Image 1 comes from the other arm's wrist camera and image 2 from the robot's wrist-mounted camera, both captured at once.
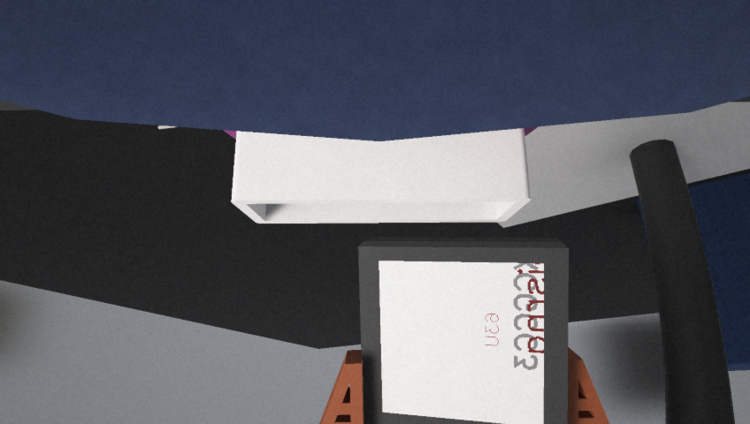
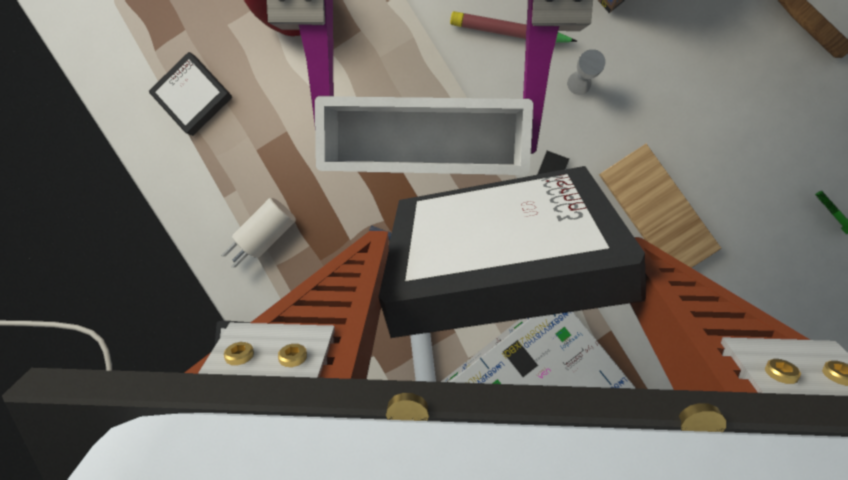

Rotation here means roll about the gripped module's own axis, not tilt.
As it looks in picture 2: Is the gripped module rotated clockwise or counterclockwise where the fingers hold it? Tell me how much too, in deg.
Counterclockwise, 12°
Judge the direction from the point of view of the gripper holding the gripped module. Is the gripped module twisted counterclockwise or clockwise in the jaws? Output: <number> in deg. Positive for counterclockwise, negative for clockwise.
12
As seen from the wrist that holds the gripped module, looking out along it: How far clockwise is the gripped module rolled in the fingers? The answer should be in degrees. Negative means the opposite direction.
-12
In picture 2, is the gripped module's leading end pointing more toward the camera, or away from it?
Away
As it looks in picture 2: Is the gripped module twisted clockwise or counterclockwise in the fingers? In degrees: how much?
Counterclockwise, 12°
